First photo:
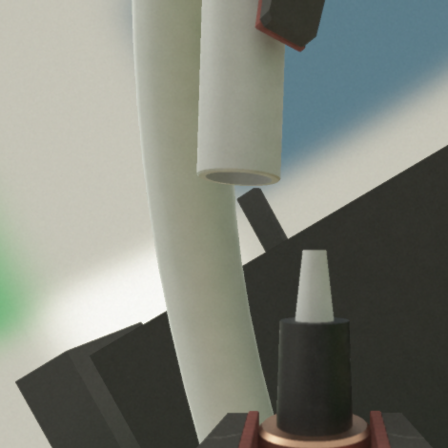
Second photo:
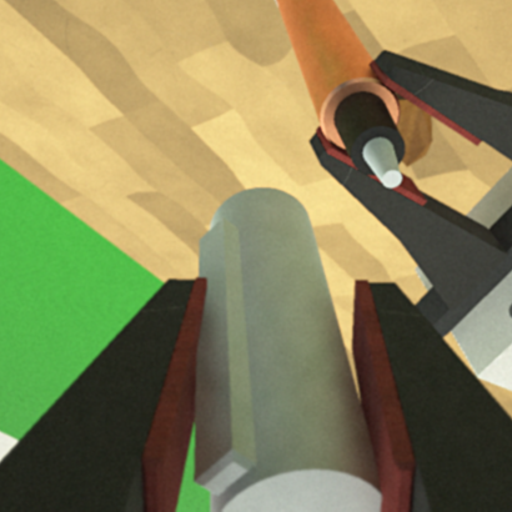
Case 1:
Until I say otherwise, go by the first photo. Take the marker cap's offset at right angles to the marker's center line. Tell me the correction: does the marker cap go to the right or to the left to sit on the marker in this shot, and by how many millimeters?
To the right, 11.5 millimeters

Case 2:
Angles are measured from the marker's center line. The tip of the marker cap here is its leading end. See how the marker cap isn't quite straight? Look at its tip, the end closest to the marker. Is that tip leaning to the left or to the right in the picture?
Left

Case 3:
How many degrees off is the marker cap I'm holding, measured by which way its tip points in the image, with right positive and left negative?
-2°

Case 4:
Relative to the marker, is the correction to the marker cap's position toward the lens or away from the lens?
Toward the lens

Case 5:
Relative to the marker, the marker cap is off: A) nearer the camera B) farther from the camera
B
